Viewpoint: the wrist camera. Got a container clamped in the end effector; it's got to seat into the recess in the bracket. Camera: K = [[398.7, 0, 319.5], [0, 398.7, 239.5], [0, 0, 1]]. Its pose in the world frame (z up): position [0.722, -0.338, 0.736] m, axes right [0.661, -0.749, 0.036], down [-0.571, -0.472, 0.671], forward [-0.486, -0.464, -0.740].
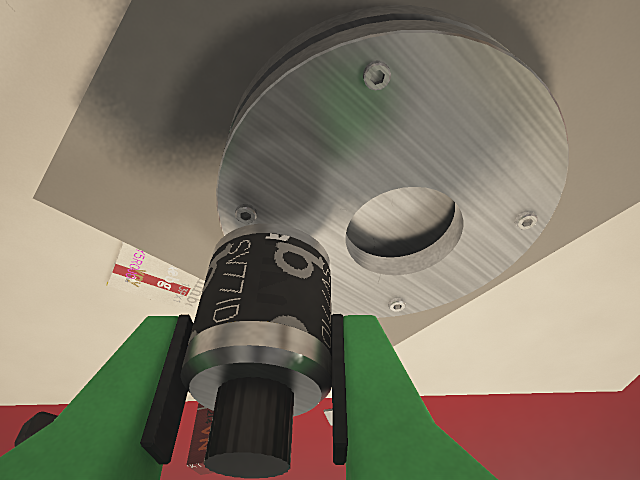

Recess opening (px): (403, 235)
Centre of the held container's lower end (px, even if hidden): (272, 260)
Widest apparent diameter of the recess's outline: 120 px
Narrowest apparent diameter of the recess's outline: 85 px
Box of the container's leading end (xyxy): [222, 224, 321, 290]
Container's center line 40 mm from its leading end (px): (251, 432)
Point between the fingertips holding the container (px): (263, 326)
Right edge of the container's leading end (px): (321, 256)
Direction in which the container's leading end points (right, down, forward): [0.01, -0.71, 0.71]
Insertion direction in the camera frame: [-0.04, -0.67, 0.74]
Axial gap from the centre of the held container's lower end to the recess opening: 14.9 mm
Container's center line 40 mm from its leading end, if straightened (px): (260, 427)
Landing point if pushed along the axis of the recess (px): (275, 221)
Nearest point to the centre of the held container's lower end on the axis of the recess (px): (414, 273)

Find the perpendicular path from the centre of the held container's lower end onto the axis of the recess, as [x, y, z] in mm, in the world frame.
[19.2, -31.1, 0.0]

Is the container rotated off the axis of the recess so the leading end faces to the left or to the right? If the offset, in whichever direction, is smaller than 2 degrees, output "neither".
Right

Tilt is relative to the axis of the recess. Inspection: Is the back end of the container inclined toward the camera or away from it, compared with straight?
The back end is inclined 3° away from the camera.

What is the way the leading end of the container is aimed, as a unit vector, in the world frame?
[0.07, 0.00, -1.00]

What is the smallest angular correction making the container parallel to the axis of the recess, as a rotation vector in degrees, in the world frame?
[0, 4, 0]

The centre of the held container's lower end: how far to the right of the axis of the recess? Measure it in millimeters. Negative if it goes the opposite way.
-35.0

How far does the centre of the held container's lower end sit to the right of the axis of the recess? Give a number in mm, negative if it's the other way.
-35.0

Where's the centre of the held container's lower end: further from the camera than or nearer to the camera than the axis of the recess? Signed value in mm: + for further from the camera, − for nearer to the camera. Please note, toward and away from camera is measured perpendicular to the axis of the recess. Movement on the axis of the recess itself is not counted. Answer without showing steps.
-10.6

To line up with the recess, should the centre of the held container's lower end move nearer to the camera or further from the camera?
Further

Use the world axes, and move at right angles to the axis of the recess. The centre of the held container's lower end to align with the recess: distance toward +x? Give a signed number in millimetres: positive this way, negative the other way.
+19.2
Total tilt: 4 degrees
